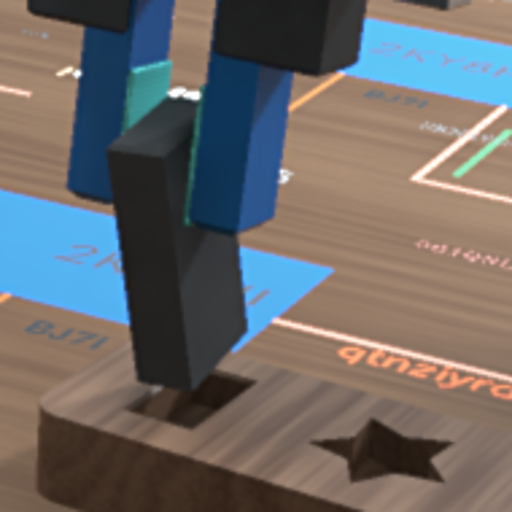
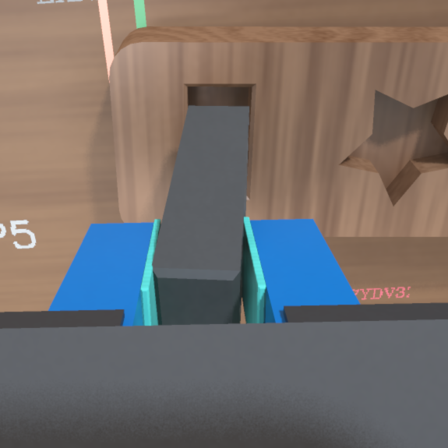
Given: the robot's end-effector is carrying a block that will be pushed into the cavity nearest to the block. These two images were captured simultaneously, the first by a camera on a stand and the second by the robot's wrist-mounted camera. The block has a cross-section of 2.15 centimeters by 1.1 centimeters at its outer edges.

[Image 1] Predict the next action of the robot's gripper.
Tilt the block's back end 9° right and 6° to the far side, pivoting on its tip. Then push it straight in.
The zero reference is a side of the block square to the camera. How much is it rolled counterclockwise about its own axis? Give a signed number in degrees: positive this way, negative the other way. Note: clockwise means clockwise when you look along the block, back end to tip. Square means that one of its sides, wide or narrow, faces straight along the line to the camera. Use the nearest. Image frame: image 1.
-31
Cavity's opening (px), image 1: [191, 395]
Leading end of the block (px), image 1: [193, 360]
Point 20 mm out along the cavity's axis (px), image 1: [198, 291]
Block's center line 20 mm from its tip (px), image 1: [181, 260]
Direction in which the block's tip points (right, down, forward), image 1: [0.10, 0.89, 0.45]
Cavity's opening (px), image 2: [218, 145]
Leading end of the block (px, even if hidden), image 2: [219, 156]
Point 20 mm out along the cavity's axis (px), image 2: [222, 184]
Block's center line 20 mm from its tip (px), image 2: [211, 217]
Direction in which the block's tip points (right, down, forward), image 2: [0.09, -0.66, 0.75]
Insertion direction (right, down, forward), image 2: [0.00, -0.53, 0.85]
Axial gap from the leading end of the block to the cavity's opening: 6.7 mm
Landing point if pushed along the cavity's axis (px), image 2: [218, 144]
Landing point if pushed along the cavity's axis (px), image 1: [191, 394]
